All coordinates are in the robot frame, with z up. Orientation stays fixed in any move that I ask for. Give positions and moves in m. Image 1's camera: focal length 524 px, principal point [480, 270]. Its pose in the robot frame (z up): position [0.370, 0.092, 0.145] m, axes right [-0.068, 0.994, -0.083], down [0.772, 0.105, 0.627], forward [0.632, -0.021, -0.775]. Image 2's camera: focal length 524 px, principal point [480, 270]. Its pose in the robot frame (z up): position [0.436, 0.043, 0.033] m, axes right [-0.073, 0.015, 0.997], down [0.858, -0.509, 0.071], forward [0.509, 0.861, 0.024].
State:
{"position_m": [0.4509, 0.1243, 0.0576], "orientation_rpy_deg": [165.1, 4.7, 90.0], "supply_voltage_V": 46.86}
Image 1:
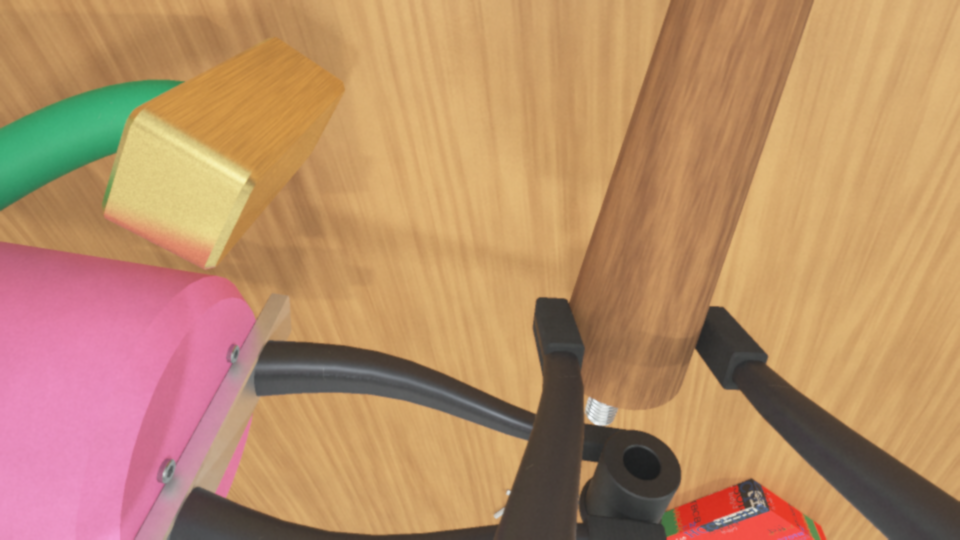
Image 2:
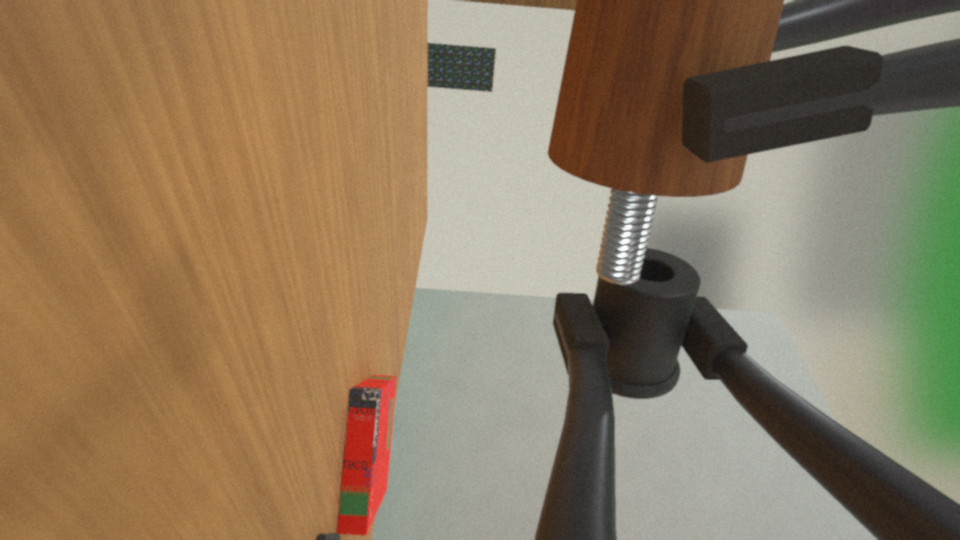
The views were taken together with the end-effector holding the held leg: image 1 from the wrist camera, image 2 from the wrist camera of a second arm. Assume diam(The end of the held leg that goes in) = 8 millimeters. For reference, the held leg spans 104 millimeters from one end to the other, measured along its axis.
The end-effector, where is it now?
[0.4509, 0.1243, 0.0576]
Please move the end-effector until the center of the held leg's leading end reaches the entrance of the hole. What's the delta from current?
[0.0044, 0.0107, 0.0099]
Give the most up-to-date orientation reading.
[165.1, 4.7, 90.0]
